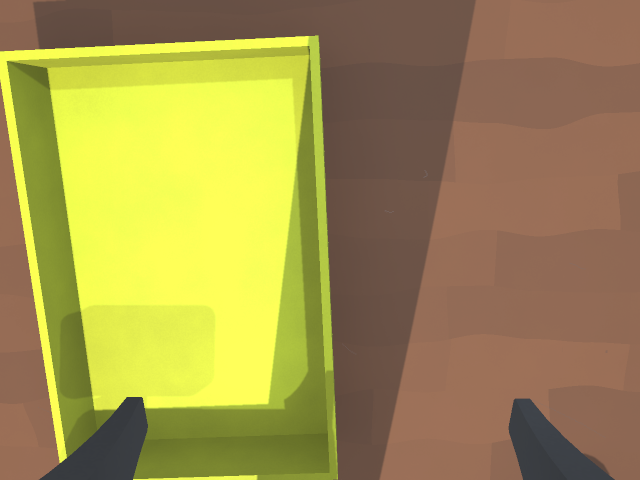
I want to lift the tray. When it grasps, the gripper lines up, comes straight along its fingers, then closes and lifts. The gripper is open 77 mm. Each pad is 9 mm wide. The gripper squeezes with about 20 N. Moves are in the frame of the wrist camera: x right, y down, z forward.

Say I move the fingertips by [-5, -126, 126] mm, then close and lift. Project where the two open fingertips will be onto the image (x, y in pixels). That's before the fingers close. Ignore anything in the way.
[221, 30] and [401, 29]

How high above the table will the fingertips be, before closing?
39 mm

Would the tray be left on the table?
Yes.
